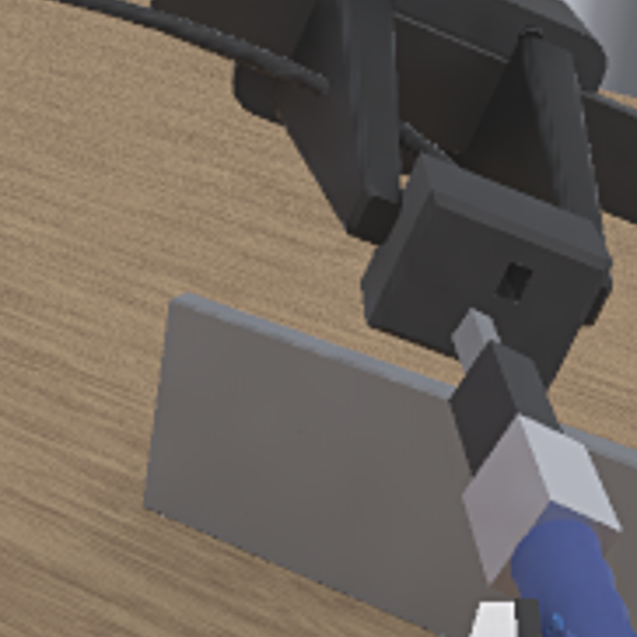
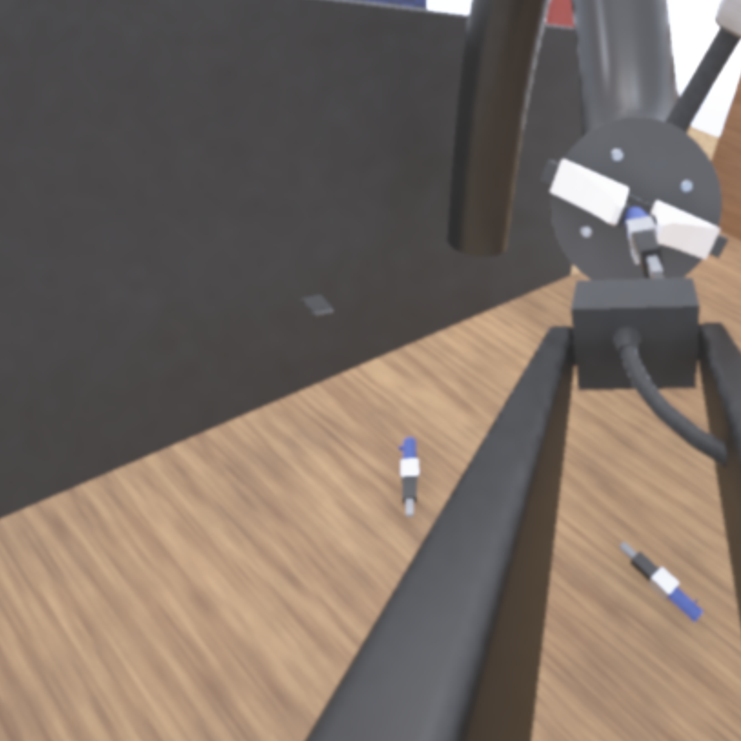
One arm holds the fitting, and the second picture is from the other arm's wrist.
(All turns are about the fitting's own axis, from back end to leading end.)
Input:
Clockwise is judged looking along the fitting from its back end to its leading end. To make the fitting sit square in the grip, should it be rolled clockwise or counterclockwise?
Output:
counterclockwise
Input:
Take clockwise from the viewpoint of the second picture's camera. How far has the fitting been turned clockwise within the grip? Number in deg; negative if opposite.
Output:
-32.0
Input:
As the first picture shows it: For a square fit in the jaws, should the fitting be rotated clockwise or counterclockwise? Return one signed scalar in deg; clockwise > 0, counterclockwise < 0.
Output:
-32.0
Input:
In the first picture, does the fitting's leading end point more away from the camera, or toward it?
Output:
away
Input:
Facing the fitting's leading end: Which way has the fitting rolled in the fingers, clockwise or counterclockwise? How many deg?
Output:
counterclockwise, 32.0 degrees
